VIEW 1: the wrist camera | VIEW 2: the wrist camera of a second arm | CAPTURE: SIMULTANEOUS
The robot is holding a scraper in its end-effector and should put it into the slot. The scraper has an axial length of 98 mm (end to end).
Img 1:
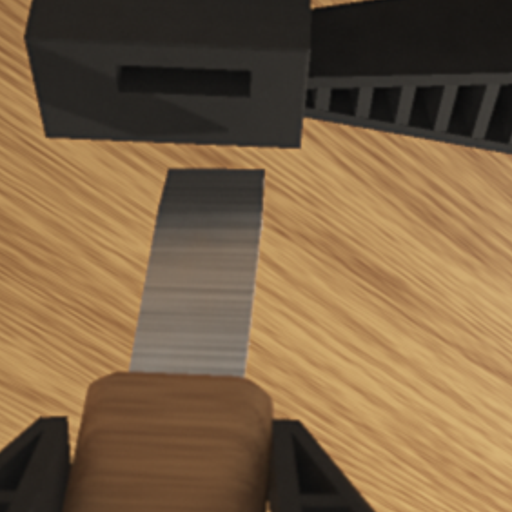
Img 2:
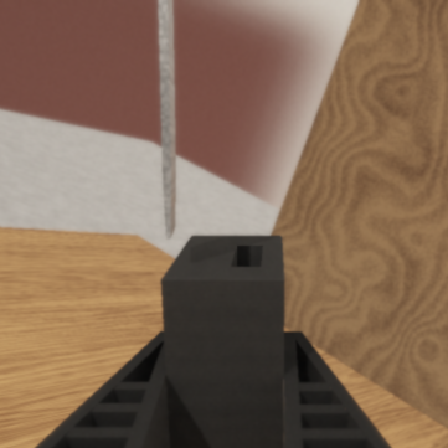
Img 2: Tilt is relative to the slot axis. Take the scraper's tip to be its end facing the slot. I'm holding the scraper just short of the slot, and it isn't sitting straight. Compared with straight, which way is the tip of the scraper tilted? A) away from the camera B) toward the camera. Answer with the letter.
B
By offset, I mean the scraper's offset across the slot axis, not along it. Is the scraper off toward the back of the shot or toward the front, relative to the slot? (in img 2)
Toward the front
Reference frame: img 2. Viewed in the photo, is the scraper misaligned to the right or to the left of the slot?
Left
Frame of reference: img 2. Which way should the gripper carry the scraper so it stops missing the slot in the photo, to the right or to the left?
It should carry it to the right.
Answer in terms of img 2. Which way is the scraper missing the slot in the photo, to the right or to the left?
It's missing it to the left.
